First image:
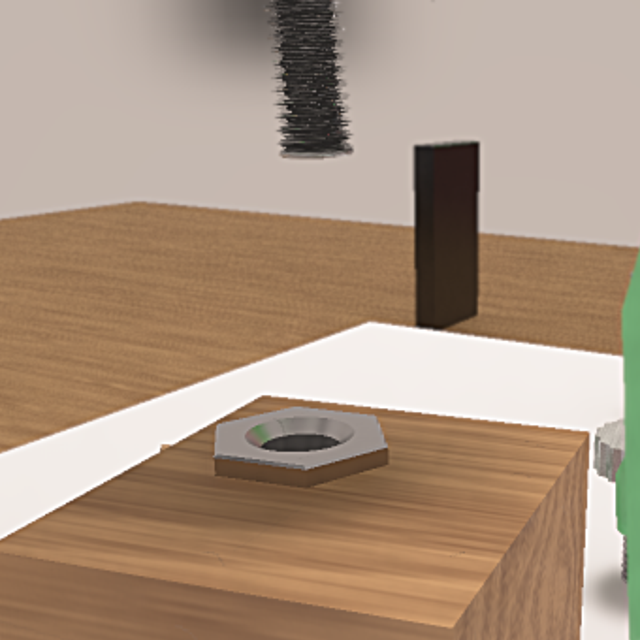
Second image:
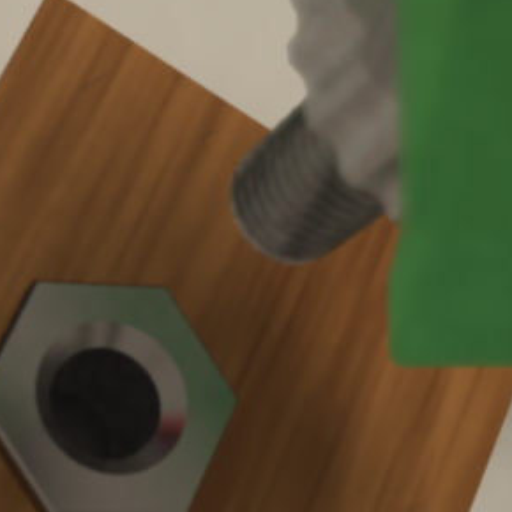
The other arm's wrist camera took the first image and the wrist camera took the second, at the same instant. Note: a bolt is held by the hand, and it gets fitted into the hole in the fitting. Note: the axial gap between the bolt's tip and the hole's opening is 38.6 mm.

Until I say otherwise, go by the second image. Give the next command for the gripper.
Swing the bolt's rear end 3 degrees toward the top of the picture, pivoting on its tip. Move the bolt 0.0008 m to the left and 0.0041 m toward the bottom of the picture. Then slide it straight in.

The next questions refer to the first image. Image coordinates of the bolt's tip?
(316, 155)

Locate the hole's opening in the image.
(300, 433)

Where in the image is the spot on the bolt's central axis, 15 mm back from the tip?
(305, 31)

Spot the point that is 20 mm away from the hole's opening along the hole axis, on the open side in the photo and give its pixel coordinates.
(292, 295)

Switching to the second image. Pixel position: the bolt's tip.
(285, 204)

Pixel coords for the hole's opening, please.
(112, 397)

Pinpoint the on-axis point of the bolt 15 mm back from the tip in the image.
(381, 129)

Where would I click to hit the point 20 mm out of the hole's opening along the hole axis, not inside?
(187, 331)

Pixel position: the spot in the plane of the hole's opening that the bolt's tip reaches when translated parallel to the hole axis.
(121, 358)

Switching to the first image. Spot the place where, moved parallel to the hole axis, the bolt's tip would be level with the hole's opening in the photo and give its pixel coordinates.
(328, 434)

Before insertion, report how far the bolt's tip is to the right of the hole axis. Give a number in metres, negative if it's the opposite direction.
+0.0040

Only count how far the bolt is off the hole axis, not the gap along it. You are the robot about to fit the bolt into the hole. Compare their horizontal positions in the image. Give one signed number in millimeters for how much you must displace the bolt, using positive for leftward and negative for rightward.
+4.0 mm

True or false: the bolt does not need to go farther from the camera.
False

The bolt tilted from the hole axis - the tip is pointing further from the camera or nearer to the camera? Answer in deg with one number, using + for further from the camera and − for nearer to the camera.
+1
